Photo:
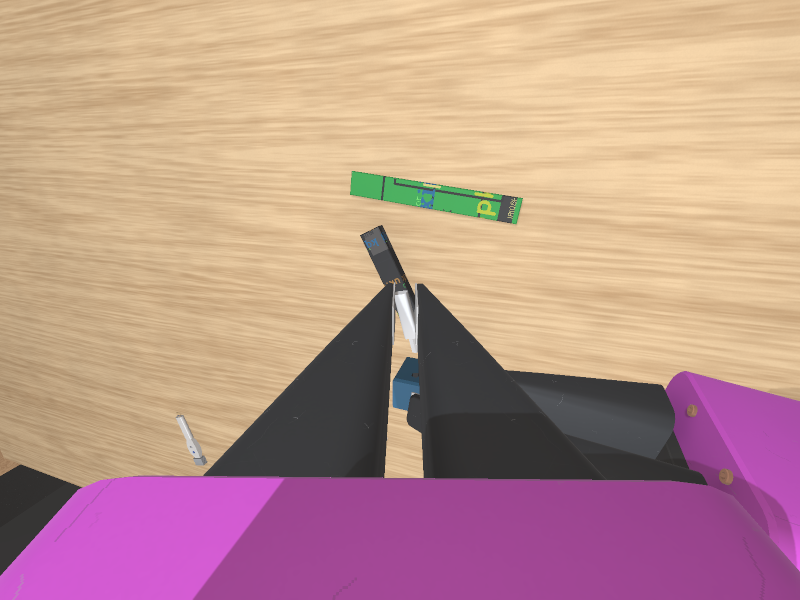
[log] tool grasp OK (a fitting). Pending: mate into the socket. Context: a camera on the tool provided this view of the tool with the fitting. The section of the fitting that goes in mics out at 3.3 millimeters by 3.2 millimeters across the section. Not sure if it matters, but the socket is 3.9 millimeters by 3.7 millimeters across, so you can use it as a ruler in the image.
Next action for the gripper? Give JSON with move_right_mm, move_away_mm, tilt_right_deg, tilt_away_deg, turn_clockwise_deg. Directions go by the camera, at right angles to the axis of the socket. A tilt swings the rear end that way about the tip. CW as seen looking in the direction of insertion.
{"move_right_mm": 0.0, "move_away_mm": -2.1, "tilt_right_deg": 14, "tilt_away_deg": -3, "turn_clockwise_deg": 1}
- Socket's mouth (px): (415, 375)
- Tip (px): (416, 351)
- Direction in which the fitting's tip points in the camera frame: [0.24, 0.90, 0.37]
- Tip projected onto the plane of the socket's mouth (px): (415, 372)
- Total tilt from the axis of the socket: 15°
